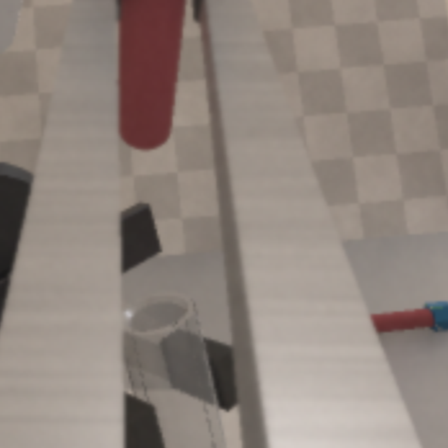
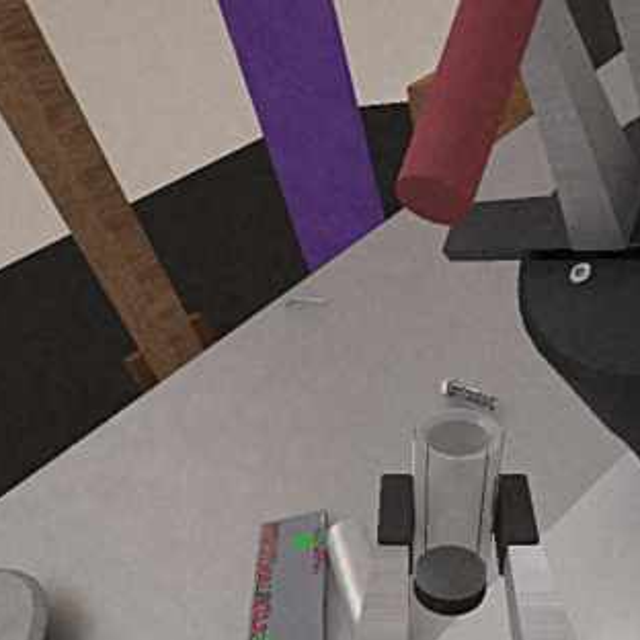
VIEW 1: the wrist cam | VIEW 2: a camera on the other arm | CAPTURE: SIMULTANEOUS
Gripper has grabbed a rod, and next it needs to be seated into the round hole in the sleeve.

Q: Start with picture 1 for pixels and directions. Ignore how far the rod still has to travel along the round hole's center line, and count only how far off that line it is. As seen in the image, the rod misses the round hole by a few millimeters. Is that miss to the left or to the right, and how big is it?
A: To the right, 5 mm
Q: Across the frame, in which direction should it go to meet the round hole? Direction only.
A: left
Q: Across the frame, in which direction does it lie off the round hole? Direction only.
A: right
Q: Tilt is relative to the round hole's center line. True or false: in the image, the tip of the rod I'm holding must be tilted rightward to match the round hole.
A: True
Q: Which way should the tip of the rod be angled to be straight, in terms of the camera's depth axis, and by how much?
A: Toward the camera, 47°
